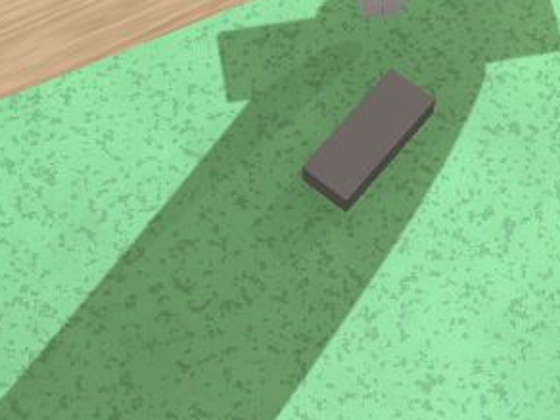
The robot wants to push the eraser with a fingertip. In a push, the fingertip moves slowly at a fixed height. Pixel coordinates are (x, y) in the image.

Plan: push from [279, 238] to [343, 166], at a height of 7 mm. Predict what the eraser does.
It slides along with almost no turn.
